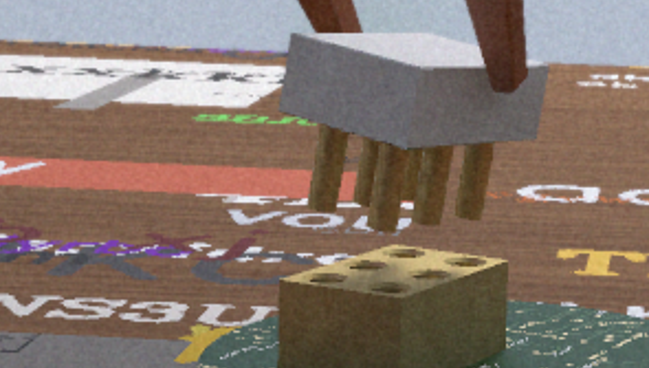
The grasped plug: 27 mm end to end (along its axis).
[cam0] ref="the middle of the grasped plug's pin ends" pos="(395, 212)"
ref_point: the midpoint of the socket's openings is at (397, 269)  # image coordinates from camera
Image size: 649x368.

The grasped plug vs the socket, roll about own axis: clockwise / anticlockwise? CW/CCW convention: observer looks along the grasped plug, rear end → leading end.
Clockwise
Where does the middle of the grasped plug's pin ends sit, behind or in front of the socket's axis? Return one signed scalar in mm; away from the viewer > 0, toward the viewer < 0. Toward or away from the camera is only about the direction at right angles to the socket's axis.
-1.7
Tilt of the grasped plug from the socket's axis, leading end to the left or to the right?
Left
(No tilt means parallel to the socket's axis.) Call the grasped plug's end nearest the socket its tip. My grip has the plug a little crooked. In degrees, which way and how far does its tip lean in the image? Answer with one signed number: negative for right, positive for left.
8°
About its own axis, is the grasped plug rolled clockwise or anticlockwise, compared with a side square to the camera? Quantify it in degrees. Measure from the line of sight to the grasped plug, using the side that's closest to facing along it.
Clockwise, 34°
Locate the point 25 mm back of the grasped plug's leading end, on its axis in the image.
(422, 61)
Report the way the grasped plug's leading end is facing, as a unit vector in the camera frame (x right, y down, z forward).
[-0.18, 0.97, 0.15]
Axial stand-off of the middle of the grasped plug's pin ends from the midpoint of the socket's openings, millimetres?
9.7 mm
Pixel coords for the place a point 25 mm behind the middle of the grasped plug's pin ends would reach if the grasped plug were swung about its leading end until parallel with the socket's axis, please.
(399, 59)
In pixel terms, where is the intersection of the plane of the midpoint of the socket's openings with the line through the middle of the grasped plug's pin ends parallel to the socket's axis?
(394, 271)
